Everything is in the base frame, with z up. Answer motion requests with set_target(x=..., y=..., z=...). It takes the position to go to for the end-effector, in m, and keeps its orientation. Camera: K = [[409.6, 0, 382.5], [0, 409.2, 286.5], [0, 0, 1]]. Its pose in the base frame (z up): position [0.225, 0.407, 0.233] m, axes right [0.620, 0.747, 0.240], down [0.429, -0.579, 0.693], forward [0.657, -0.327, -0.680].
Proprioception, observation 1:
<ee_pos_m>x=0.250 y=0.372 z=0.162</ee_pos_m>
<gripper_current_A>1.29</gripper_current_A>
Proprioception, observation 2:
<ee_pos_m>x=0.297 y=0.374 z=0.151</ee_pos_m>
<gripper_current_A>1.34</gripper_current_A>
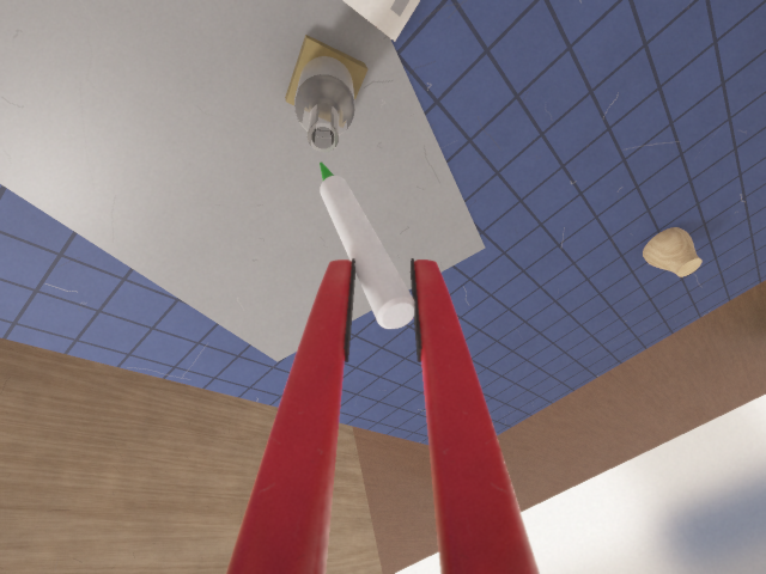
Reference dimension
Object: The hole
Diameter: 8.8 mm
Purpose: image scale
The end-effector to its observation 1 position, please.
set_target(x=0.250, y=0.372, z=0.162)
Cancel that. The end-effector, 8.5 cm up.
set_target(x=0.297, y=0.374, z=0.236)
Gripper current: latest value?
1.34 A
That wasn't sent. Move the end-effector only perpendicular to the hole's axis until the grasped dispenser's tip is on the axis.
set_target(x=0.290, y=0.382, z=0.150)
